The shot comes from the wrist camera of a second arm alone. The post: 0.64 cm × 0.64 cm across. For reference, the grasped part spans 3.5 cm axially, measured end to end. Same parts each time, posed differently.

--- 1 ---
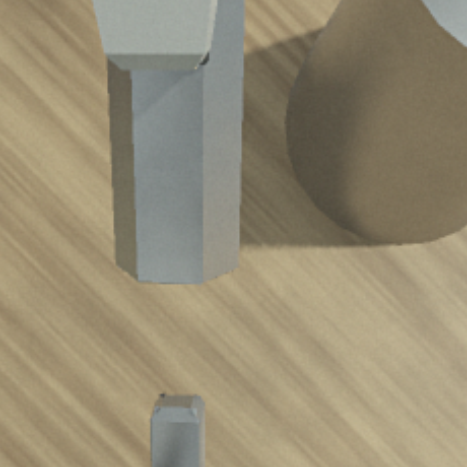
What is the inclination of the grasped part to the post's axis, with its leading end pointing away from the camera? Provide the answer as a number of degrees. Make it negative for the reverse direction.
0

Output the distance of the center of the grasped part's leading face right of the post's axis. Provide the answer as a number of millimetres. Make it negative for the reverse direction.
0.0

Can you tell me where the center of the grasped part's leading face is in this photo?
[176, 268]

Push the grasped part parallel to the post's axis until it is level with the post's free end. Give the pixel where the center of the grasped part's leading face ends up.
[177, 401]

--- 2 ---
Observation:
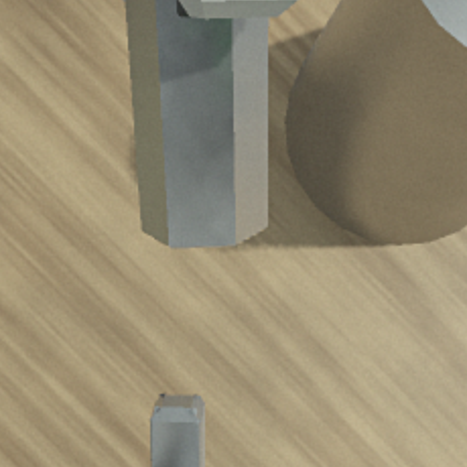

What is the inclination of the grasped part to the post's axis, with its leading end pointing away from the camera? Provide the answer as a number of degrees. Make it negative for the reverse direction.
+3

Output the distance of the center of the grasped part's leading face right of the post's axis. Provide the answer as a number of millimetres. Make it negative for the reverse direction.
+3.2

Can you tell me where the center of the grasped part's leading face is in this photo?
[204, 231]

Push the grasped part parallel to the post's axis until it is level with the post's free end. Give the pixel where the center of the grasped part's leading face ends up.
[203, 401]

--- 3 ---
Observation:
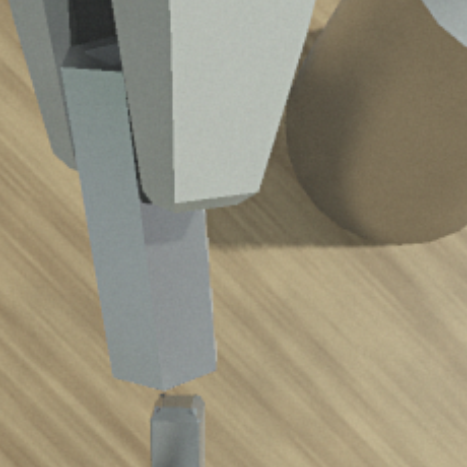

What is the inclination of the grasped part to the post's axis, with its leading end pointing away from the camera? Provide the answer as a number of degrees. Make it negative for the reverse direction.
+10

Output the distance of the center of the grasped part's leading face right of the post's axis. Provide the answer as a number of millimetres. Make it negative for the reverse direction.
-1.4

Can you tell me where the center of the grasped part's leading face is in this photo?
[165, 359]

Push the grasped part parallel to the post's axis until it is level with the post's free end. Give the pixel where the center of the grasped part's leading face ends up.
[166, 399]

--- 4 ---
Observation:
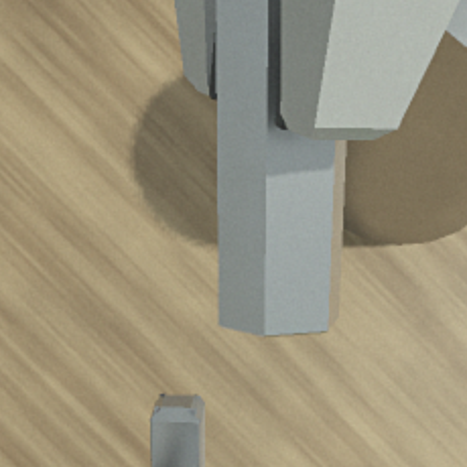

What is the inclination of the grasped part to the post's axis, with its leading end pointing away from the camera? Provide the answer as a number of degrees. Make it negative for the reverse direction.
-7

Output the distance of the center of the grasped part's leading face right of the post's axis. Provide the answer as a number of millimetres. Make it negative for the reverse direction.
+11.9

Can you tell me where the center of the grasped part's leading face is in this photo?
[279, 323]

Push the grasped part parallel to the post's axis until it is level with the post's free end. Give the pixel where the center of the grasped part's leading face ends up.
[275, 414]

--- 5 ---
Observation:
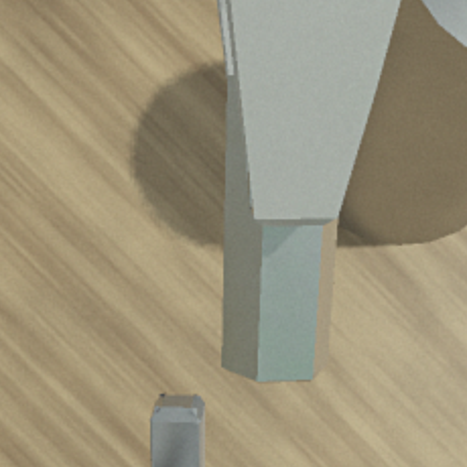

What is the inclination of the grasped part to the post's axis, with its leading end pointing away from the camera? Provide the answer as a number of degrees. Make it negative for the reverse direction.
-5

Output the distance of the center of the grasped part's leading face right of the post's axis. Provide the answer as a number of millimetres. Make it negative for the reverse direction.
+12.2

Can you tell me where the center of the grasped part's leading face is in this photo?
[274, 368]

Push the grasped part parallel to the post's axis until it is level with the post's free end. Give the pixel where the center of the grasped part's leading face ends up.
[274, 373]

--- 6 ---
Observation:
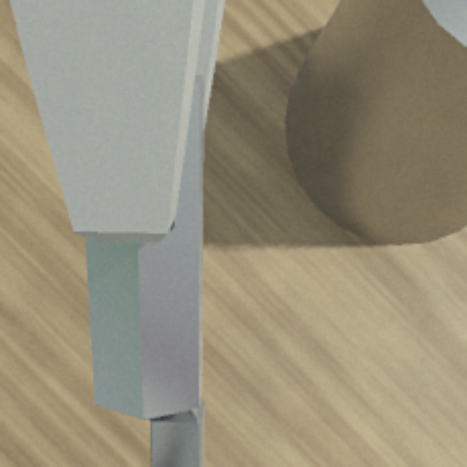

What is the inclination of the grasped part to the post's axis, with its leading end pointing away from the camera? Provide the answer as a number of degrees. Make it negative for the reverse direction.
0

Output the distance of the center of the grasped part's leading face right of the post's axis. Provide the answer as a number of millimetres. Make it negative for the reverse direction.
-3.4

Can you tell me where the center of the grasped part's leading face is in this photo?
[149, 395]

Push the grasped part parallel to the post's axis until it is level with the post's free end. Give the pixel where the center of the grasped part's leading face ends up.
[150, 408]

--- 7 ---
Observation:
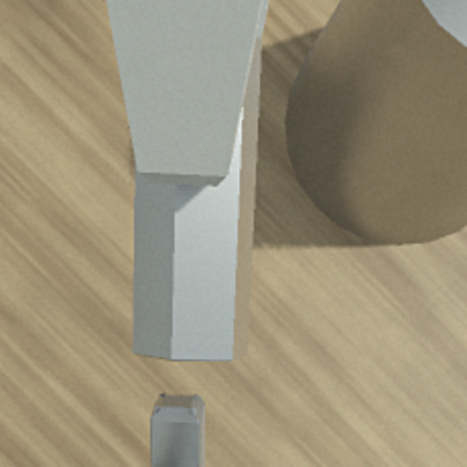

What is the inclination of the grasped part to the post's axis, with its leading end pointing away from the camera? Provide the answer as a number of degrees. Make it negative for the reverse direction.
-15

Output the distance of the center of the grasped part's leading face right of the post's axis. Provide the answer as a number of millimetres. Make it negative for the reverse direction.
+1.6

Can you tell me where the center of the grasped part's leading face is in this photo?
[190, 355]

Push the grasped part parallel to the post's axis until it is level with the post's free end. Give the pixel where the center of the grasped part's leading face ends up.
[190, 401]

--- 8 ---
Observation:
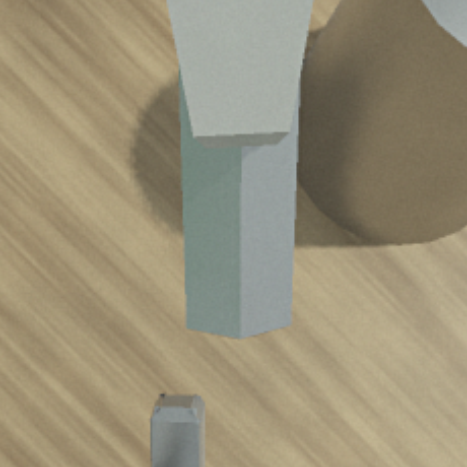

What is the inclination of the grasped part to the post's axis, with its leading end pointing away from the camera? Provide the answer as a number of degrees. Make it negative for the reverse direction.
+3

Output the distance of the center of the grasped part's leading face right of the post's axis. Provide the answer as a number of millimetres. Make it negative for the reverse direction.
+7.1

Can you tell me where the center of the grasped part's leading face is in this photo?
[236, 317]

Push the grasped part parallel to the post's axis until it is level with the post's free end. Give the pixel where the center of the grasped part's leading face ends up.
[235, 391]
